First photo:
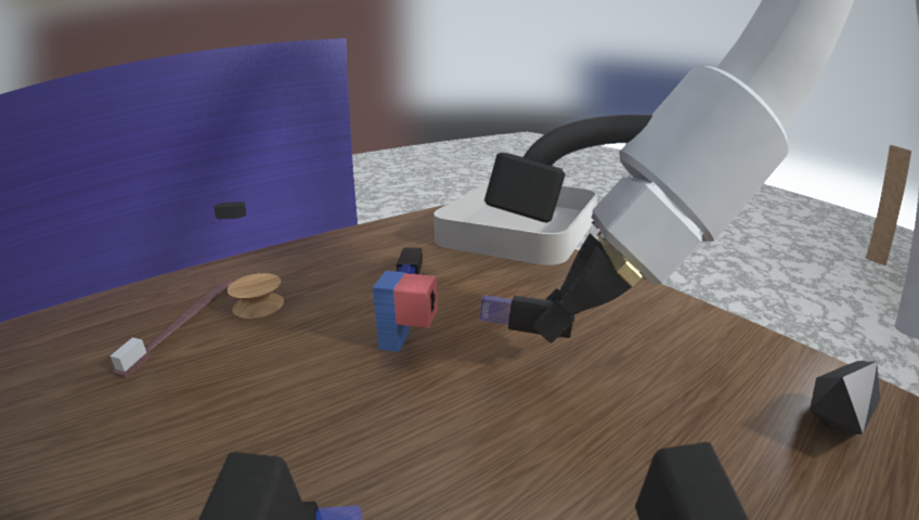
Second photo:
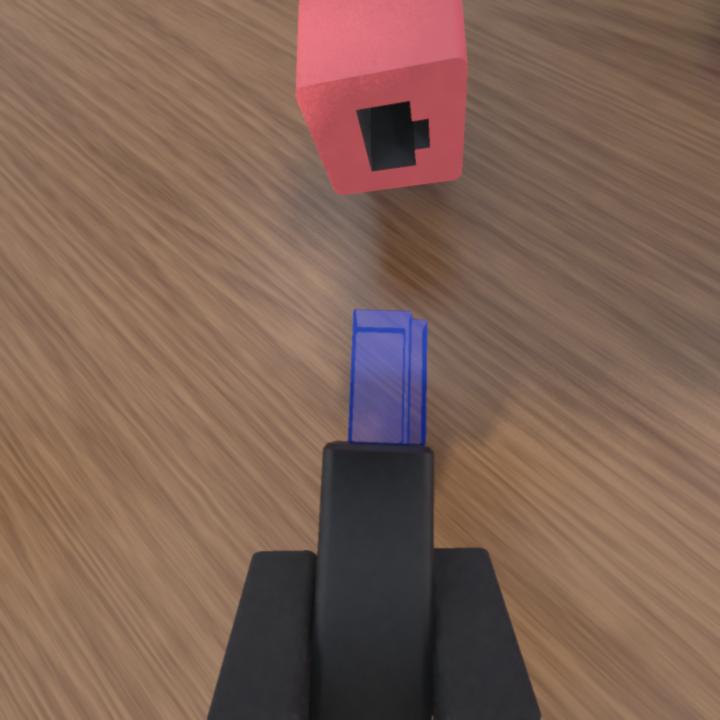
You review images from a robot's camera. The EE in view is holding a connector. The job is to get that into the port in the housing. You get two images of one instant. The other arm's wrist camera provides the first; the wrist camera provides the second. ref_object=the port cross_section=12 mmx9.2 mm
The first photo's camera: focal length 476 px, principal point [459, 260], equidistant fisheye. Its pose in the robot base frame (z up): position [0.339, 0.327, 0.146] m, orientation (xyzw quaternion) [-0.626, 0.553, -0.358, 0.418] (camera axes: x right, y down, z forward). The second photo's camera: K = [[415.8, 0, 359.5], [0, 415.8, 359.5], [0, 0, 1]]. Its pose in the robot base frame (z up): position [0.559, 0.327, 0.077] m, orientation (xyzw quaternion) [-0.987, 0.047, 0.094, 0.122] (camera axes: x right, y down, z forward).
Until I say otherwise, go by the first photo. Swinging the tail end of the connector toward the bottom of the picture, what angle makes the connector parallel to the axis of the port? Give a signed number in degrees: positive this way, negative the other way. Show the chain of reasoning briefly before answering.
Tip at [482, 307]
20 mm back along its center line: [520, 313]
If it were straight, that would be at [521, 310]
The difference has a component of 3.1 px toward the bottom of the picture
At about 1.97 px/mm, that's 3.1 / 1.97 = 1.6 mm
Its tail end leans asin(1.6 / 20) = 5° that way, so its tip points toward the top of the picture
Final answer: -5
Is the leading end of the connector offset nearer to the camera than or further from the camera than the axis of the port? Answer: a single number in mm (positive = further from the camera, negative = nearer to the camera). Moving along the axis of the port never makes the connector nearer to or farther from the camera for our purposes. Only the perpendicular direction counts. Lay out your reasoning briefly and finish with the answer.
The first photo: tip at [482, 307], port at [432, 301]
The second photo: tip at [381, 322], port at [388, 140]
Let g be the gap along the axis, d the offset away from the first photo's camera, and s the offset downward in the first photo
s ≈ 1.0 mm
In the first photo it looks 25.7 mm out along the axis: 0.97 g + 0.23 d = 25.7
In the second photo it looks -1.6 mm across the axis (right is positive): 0.92 d - 0.39 s = -1.6
Solving: g = 26.8 mm, d = -1.3 mm
Final answer: -1.3
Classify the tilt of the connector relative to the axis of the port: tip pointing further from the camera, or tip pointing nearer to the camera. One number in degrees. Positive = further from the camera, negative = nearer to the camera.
+1
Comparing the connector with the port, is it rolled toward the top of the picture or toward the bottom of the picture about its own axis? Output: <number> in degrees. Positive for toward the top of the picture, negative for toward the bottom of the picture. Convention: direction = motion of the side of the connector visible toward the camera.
+10
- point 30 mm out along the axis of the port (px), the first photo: [488, 306]
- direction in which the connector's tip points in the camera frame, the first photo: [-0.97, -0.14, 0.21]
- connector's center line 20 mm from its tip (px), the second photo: [376, 486]
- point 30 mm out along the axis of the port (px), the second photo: [394, 345]
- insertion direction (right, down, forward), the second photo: [-0.01, -0.97, 0.24]
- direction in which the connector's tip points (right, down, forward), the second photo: [0.04, -0.98, 0.17]
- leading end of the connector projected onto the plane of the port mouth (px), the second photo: [377, 143]
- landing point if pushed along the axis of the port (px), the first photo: [431, 303]
